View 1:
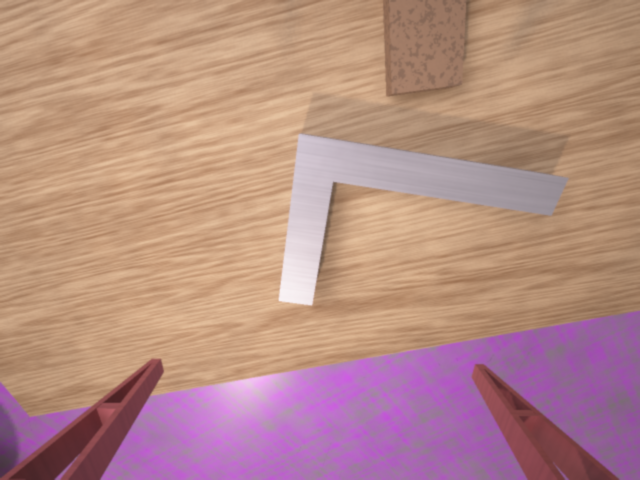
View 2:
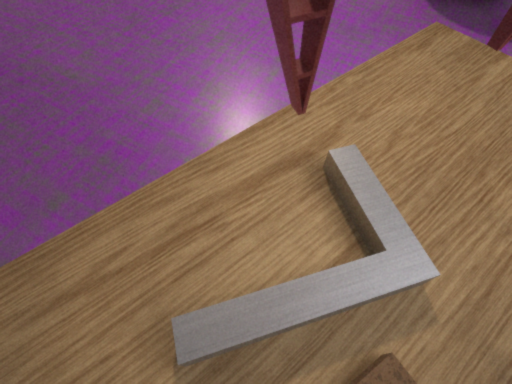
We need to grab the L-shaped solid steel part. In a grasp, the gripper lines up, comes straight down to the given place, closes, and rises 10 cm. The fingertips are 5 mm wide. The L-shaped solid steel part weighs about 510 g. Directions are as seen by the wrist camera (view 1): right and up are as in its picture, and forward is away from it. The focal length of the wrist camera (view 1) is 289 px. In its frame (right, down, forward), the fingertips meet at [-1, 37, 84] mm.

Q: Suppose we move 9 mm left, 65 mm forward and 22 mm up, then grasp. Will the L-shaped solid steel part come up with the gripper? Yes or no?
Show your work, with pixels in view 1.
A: Open fingertips: [214, 267] and [389, 270]
Their height above the table: 23 mm
Way in: clear.
Between the pads: nothing. They close 6 mm short of it.
Answer: No

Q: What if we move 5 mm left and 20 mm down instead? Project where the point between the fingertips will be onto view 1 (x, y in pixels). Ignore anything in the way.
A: [300, 435]

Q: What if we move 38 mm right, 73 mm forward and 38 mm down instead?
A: [389, 378]

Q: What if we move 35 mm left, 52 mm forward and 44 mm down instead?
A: [243, 411]

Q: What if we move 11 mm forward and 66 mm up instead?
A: [318, 152]
